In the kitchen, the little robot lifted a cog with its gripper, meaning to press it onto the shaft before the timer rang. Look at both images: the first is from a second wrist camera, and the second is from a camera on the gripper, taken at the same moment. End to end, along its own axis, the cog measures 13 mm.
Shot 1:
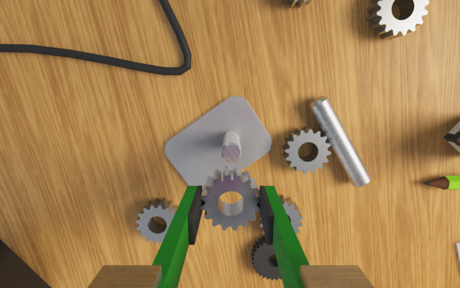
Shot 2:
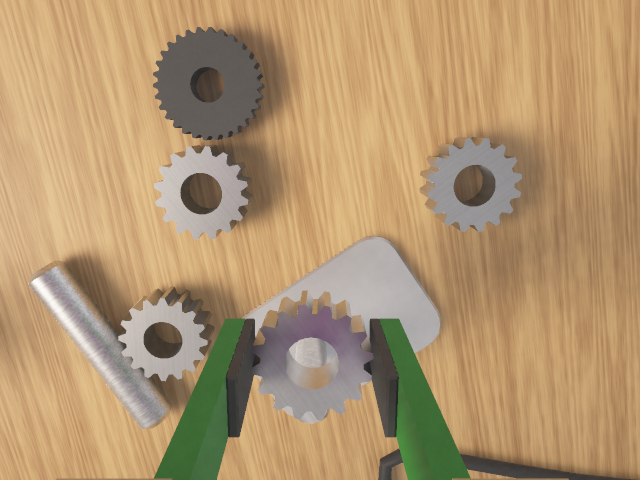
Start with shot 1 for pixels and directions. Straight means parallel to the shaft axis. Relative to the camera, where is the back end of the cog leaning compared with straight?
Away from the camera
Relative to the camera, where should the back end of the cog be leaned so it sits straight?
Toward the camera
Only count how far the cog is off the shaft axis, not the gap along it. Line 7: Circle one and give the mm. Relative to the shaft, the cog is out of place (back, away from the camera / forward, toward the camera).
Back, away from the camera, 21 mm
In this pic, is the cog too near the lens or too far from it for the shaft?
Too far
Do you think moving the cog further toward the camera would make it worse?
No
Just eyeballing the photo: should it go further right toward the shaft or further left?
It should go further right.
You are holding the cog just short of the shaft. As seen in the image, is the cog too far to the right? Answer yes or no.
No
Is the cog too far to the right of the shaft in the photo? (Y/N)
N
